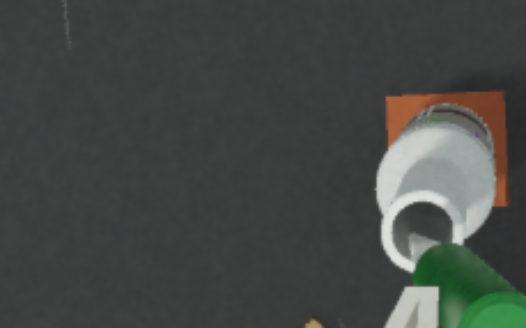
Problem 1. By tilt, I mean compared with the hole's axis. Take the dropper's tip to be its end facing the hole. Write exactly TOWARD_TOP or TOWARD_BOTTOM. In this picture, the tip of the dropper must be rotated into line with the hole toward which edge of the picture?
TOWARD_TOP

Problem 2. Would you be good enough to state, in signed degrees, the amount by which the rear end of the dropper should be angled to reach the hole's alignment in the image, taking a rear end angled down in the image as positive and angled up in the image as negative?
+3.8°

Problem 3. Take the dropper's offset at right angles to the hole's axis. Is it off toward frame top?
No

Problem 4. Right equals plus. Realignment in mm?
1.6 mm

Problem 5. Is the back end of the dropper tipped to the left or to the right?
right

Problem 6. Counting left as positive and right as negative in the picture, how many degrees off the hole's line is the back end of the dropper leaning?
-8.2°
